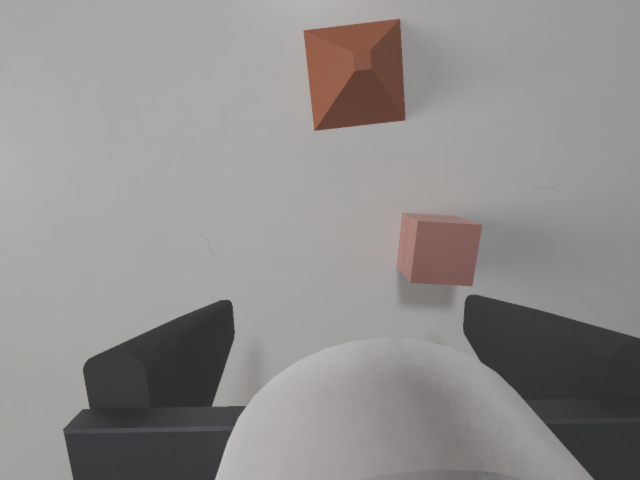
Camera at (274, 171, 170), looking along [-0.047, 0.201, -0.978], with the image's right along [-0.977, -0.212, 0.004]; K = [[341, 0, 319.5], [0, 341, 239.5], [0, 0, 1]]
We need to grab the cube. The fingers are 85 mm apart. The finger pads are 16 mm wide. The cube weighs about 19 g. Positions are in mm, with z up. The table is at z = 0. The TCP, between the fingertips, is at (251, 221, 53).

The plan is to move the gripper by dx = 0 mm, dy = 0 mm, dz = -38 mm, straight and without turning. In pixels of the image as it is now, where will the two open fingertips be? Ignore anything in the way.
(253, 285) and (431, 281)

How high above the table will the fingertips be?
15 mm

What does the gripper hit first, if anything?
The cube

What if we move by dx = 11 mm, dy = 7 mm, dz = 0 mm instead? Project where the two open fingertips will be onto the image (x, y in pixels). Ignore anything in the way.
(201, 329) and (430, 325)
